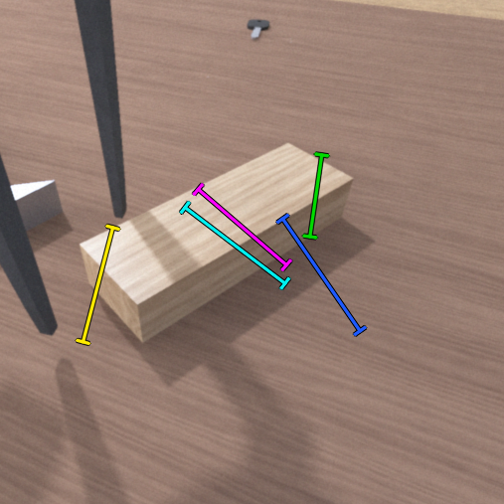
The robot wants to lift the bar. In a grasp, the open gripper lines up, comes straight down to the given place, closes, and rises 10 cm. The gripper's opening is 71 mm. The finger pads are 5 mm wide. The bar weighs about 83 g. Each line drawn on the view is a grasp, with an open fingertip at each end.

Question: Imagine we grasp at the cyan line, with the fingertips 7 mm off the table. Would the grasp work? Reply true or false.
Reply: true
